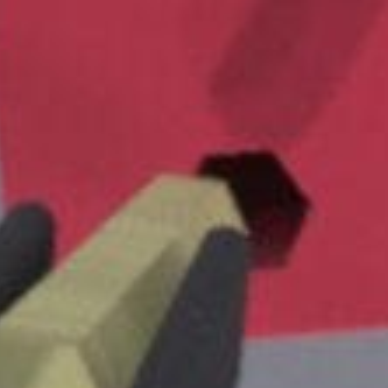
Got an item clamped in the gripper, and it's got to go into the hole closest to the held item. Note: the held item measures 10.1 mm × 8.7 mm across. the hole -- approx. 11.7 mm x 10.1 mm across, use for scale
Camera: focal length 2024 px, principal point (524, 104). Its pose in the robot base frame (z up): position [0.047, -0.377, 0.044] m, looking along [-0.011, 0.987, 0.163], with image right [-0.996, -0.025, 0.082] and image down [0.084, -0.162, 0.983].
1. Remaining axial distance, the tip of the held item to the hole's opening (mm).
Unclear from nearly end-on: roughly 0 to 10 mm. A look from the side would settle it.
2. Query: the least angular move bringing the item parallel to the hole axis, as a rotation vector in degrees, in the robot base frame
[-2, 0, -2]
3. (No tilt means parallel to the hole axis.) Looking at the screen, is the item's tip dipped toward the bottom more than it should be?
Yes
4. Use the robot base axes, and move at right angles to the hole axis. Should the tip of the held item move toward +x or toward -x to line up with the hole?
-x
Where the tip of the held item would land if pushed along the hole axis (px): (196, 215)
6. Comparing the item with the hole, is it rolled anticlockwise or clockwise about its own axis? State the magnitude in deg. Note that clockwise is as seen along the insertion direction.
12° clockwise
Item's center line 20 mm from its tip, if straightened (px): (150, 292)
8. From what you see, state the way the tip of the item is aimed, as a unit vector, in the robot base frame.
[-0.02, 1.00, 0.04]
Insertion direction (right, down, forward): [-0.03, -0.16, 0.99]
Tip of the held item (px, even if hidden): (187, 230)
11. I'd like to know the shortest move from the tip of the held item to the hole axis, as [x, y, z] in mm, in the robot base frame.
[-3.9, 0.0, 0.0]
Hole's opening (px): (243, 210)
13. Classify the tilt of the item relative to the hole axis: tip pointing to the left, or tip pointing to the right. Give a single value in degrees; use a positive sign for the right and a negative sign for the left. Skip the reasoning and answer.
2
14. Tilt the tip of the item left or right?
Left
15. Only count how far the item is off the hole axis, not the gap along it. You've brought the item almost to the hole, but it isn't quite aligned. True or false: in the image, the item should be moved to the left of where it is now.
False
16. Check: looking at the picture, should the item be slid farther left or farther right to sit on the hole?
Farther right
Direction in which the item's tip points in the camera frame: [0.00, -0.13, 0.99]
